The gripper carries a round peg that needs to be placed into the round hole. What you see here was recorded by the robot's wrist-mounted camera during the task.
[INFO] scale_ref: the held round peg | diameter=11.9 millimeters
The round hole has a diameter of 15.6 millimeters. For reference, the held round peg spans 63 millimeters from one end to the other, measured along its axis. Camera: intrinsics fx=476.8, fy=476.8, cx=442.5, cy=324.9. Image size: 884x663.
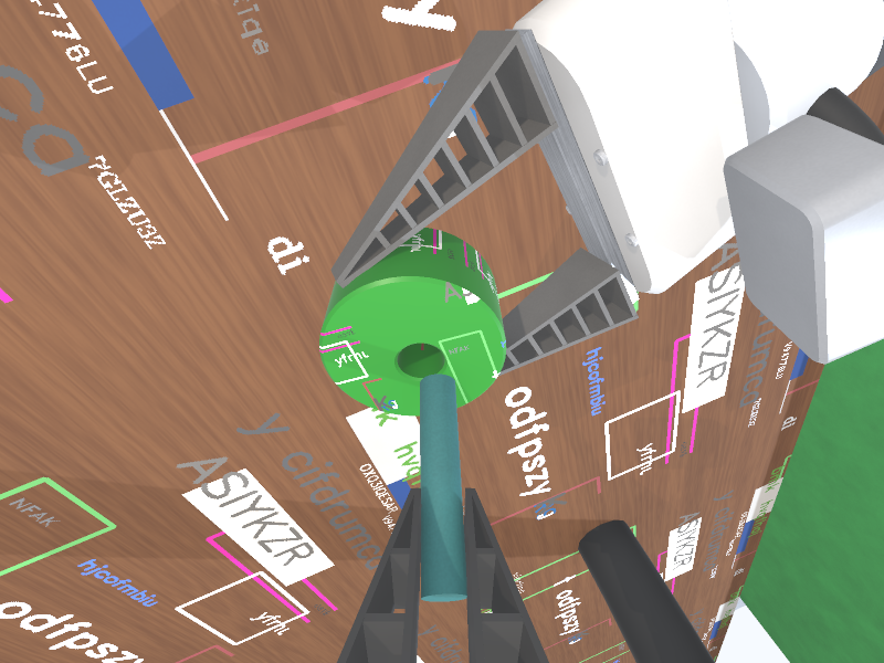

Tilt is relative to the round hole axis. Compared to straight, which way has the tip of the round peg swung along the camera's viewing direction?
Toward the camera
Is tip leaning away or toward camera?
toward
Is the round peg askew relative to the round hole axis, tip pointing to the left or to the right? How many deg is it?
1.5 deg left
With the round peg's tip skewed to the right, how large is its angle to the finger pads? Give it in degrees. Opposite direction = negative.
-2.0
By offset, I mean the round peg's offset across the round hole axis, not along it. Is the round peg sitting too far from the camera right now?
Yes
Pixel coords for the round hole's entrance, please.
[420, 362]
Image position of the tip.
[437, 383]
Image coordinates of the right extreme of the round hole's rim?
[444, 363]
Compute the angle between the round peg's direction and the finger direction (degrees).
23.8
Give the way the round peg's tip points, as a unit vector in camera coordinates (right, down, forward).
[-0.04, -0.79, 0.61]
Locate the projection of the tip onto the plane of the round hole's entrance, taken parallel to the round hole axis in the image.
[437, 379]
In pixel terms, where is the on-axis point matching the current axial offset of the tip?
[420, 367]
